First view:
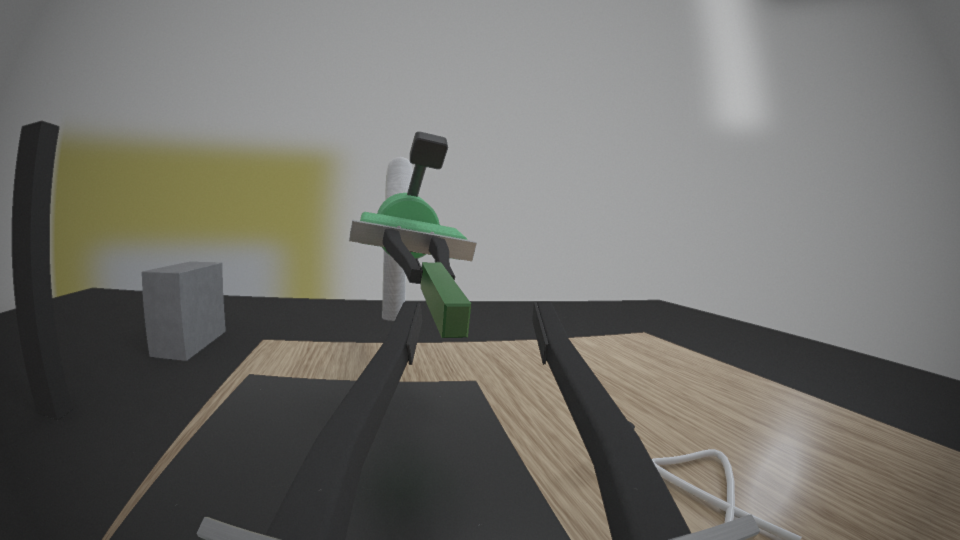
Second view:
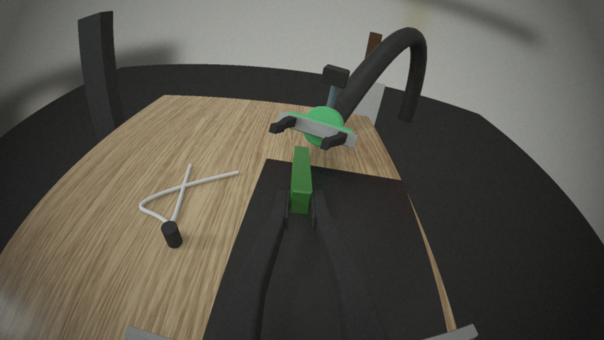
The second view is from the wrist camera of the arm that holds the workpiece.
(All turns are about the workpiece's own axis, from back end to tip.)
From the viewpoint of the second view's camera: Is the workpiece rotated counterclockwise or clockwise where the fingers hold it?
clockwise

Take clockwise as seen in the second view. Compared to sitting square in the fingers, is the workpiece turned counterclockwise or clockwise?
clockwise

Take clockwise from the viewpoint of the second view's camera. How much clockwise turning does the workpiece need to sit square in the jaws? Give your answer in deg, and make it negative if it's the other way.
-7.5
